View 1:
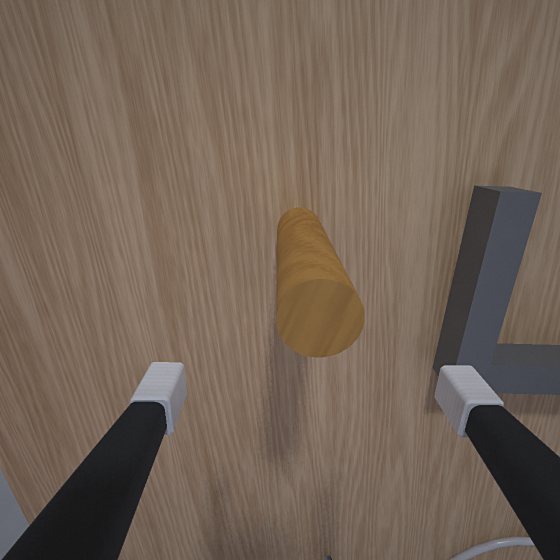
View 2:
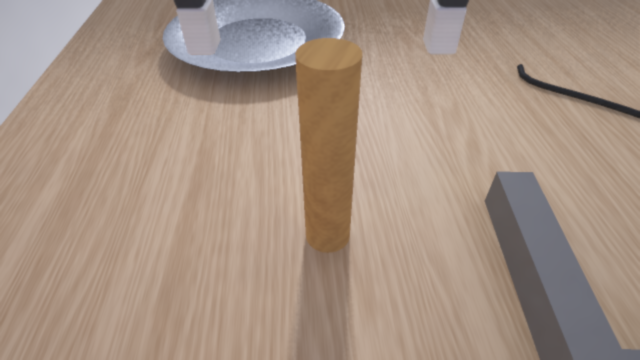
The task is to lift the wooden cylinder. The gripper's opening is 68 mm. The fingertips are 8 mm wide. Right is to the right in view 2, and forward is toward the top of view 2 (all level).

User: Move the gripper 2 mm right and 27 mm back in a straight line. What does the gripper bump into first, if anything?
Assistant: Nothing
